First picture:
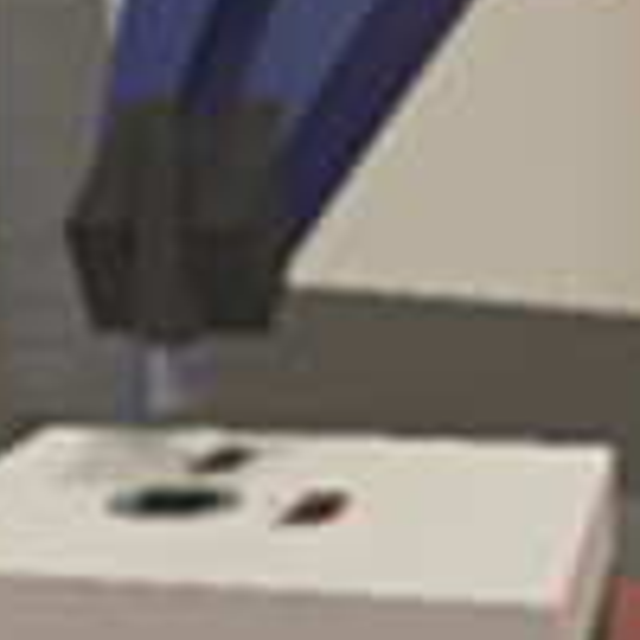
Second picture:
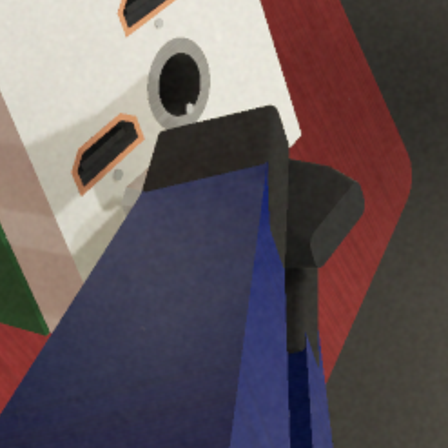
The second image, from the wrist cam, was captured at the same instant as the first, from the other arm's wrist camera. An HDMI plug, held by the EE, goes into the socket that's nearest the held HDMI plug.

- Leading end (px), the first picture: (183,404)
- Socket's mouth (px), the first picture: (223,459)
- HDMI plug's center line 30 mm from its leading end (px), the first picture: (171,186)
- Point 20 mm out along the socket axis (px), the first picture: (218,317)
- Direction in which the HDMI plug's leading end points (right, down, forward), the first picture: [0.04, 0.97, 0.26]
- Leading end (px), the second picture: (148,180)
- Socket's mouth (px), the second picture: (107,148)
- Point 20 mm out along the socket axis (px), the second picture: (194,158)
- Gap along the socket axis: 8 mm
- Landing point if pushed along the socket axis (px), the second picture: (116,175)
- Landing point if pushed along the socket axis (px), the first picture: (186,457)
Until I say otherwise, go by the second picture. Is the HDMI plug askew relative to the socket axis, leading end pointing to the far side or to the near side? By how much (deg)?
Far side, 1°
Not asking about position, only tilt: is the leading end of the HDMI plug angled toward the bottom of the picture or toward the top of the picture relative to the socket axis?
Up
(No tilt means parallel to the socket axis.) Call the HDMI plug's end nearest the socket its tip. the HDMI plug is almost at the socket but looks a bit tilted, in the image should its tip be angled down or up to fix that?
its tip should be angled down.
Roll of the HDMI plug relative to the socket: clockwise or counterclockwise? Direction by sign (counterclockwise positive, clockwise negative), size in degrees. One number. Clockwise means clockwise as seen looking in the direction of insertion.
1
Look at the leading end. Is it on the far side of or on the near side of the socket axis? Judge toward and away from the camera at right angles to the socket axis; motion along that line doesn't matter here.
Far side
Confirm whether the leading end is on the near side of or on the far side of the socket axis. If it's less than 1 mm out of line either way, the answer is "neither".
Far side
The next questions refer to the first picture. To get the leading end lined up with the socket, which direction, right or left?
Right
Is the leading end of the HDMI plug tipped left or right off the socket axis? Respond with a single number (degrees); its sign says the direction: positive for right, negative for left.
1
